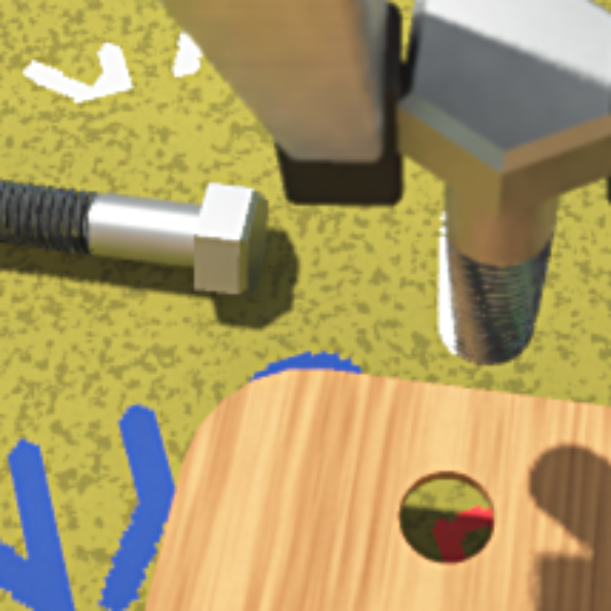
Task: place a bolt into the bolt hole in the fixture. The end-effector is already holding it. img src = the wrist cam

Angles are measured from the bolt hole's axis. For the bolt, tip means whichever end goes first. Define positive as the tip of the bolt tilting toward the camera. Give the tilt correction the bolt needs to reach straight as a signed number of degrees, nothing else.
6

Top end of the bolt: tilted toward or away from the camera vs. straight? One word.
toward

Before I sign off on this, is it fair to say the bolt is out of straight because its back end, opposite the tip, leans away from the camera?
No

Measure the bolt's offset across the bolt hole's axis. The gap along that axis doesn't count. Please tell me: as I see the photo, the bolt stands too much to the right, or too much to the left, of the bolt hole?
Too much to the right

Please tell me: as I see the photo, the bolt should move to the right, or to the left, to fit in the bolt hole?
To the left

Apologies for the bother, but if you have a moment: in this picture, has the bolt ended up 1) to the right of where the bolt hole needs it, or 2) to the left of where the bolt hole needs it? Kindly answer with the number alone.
1

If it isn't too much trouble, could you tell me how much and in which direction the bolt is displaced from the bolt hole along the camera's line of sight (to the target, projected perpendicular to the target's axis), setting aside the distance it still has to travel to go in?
11.4 mm away from the camera

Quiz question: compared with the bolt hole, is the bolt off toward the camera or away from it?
Away from it
